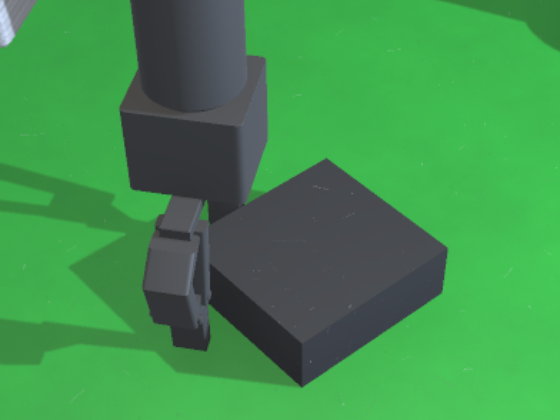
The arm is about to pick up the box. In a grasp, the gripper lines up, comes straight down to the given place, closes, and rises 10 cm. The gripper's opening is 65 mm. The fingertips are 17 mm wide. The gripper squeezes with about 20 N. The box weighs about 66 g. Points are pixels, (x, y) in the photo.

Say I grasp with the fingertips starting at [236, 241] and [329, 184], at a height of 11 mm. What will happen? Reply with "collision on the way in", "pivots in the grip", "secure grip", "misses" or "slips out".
collision on the way in
